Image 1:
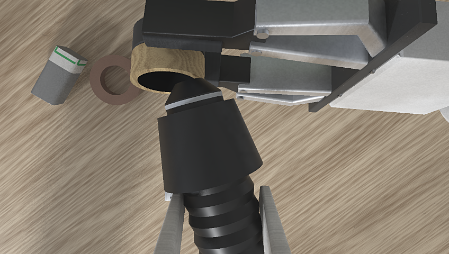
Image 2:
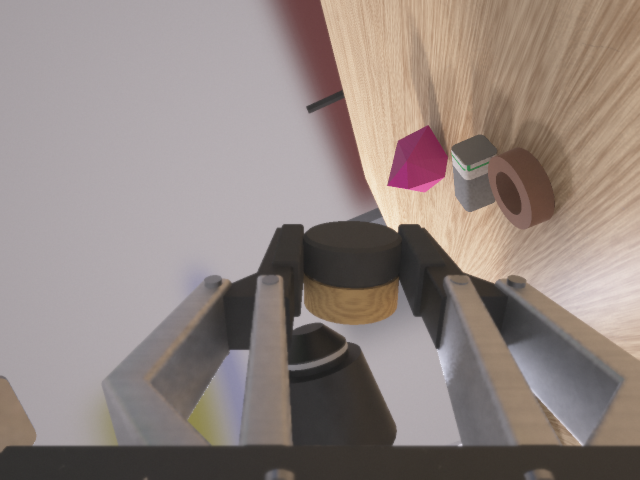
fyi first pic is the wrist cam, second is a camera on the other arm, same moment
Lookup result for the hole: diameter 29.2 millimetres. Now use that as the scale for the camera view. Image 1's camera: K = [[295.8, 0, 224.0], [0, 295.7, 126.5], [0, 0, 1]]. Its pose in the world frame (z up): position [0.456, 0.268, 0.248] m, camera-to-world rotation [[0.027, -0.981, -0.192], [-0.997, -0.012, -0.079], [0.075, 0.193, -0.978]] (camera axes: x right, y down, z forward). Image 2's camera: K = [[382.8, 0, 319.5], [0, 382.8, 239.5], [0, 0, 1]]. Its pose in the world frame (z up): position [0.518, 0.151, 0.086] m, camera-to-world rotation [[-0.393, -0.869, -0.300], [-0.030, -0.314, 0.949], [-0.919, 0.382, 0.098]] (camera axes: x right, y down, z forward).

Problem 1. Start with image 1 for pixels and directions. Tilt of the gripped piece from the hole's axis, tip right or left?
left

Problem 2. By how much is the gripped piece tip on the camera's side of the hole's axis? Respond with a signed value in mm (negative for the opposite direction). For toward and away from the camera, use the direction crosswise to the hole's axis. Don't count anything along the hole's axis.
18

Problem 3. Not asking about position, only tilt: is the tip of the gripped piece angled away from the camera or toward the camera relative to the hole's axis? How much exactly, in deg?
14 degrees toward

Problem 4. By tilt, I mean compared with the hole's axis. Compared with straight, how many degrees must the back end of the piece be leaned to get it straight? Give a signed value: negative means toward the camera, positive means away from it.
-14°

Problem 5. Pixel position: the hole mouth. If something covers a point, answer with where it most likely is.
(168, 82)

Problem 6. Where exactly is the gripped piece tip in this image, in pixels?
(188, 81)

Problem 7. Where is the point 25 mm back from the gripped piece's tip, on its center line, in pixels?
(203, 136)

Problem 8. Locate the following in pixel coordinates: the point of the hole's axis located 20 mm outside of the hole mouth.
(166, 122)

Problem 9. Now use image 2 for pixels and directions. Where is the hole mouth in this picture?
(350, 300)

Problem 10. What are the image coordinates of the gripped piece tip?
(306, 328)

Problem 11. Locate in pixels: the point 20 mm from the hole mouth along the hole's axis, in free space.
(349, 345)

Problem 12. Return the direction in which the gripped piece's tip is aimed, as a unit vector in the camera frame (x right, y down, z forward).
[-0.26, -0.97, -0.04]

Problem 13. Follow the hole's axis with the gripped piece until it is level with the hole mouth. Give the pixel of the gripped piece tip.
(306, 315)

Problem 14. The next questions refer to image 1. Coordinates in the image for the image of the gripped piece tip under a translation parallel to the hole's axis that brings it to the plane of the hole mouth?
(189, 69)

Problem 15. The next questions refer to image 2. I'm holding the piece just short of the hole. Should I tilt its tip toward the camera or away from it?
Toward the camera.

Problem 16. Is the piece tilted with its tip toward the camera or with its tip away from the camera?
It's tilted 15° with its tip away from the camera.

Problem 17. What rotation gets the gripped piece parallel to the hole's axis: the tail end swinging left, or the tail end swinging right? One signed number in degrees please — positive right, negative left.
-15

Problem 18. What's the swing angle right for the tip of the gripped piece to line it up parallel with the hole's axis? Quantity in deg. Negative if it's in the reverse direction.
15
